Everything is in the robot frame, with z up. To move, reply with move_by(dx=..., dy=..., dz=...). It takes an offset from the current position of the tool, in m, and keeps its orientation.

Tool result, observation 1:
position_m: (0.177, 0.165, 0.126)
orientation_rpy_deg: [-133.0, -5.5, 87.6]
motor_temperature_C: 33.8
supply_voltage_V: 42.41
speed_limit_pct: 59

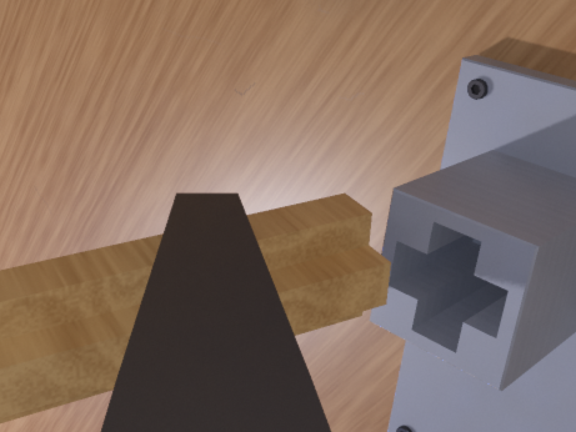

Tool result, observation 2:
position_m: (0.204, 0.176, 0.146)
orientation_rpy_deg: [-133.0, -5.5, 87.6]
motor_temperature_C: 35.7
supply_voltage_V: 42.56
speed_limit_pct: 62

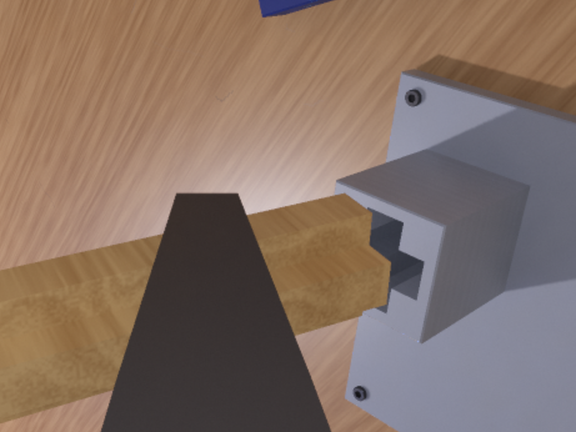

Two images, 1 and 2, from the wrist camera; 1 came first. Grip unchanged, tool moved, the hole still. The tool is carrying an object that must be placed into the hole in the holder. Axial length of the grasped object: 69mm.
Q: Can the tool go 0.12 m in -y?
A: move_by(dx=0.000, dy=-0.120, dz=0.000)
